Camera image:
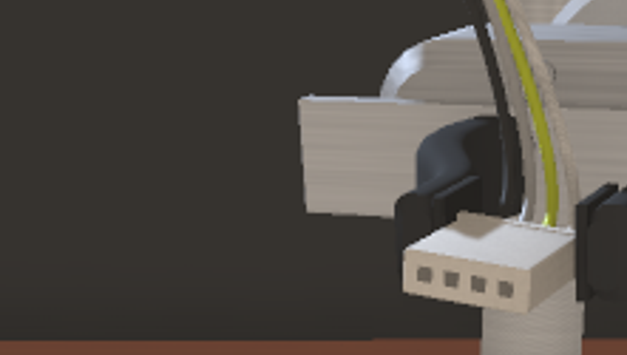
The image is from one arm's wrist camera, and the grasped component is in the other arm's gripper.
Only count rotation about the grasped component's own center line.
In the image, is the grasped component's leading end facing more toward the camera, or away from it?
toward
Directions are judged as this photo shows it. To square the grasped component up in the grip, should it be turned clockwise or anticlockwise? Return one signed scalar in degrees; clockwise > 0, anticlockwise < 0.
-6
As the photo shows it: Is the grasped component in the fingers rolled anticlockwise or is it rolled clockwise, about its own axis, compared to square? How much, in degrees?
6° clockwise
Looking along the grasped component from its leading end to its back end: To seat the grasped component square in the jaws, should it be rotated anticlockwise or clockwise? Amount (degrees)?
6° anticlockwise
